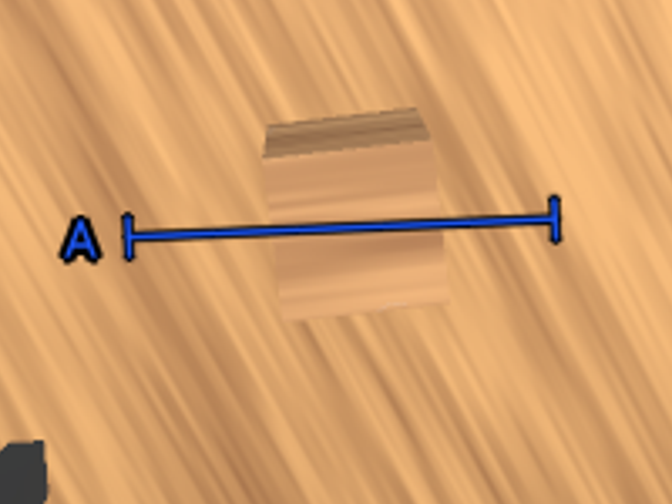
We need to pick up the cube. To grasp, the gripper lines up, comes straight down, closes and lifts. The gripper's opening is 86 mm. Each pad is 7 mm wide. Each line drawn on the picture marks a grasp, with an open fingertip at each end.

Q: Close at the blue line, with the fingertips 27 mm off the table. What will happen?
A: It's held firmly, and lifts cleanly.
